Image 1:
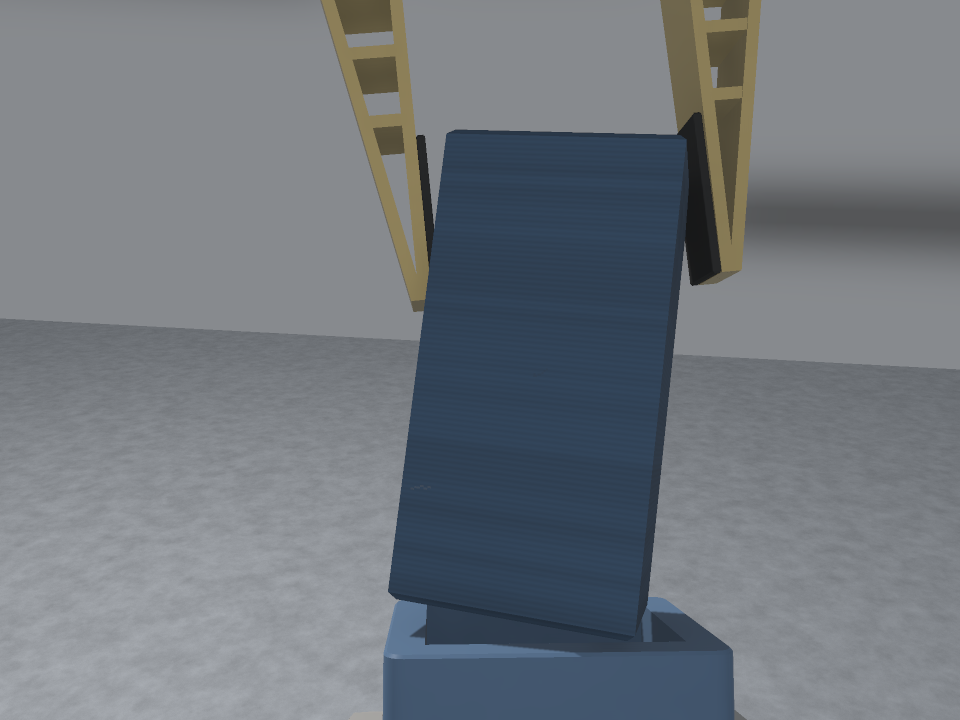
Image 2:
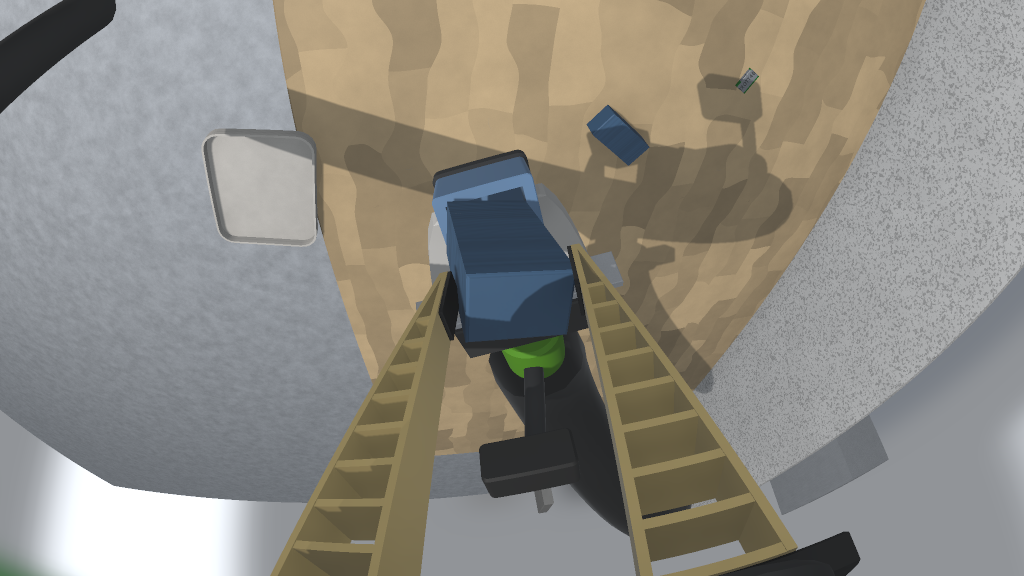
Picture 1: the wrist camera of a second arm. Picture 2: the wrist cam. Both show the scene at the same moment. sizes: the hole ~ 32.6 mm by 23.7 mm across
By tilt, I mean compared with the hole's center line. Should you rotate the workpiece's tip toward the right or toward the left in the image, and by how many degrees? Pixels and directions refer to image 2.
Toward the right, 7°
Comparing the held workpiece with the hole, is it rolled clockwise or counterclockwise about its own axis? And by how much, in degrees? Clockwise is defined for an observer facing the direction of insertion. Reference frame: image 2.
18 degrees clockwise
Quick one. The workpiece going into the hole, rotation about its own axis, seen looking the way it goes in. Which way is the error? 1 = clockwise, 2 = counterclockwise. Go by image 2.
1
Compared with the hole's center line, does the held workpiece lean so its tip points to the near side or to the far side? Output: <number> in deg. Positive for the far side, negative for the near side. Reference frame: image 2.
1
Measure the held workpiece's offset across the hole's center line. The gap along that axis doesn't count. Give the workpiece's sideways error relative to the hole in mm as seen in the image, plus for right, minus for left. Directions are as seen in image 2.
-2.7 mm
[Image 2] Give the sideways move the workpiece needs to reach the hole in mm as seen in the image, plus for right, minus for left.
+2.7 mm
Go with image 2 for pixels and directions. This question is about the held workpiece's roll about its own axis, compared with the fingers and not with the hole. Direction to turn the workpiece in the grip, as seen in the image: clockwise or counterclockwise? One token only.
counterclockwise
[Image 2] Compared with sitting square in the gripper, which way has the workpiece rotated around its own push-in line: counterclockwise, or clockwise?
It has rotated clockwise, by 18 degrees.
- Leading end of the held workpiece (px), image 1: (524, 605)
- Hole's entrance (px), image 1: (544, 621)
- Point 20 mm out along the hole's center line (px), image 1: (543, 475)
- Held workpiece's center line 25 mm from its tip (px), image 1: (545, 424)
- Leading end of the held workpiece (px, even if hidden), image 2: (485, 226)
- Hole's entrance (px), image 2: (491, 222)
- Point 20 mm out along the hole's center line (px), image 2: (494, 242)
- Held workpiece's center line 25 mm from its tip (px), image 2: (496, 251)
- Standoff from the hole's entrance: 2.2 mm
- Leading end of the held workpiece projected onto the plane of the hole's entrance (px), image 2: (484, 224)
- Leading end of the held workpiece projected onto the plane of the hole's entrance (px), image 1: (524, 621)
